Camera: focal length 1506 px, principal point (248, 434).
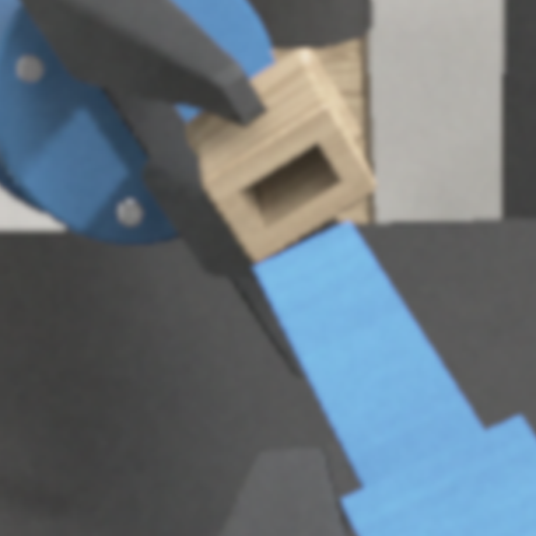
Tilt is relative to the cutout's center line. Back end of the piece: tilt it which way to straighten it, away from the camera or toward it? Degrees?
Toward the camera, 12.5°
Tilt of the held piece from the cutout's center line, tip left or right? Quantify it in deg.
6.4° left
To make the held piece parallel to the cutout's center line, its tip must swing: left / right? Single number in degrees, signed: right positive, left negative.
6.4
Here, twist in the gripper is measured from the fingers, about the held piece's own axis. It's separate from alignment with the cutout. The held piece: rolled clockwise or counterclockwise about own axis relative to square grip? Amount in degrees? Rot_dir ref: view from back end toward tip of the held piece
19.1° counterclockwise
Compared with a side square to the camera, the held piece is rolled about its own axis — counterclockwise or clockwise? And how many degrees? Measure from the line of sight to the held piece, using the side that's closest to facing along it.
5.3° clockwise
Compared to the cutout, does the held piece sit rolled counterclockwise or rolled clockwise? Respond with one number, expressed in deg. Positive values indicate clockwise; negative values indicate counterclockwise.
8.8
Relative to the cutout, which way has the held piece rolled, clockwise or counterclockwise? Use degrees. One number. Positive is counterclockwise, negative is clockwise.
-8.8
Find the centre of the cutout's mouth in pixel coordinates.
(290, 186)
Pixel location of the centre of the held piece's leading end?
(310, 264)
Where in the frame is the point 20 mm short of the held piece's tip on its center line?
(363, 358)
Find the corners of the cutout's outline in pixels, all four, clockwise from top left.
(238, 191), (317, 141), (342, 181), (263, 230)
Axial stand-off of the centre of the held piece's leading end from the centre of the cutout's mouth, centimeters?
3.03 cm
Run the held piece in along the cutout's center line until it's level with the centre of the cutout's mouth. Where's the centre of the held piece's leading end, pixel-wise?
(286, 189)
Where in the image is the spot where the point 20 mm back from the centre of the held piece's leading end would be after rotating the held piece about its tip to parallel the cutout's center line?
(331, 329)
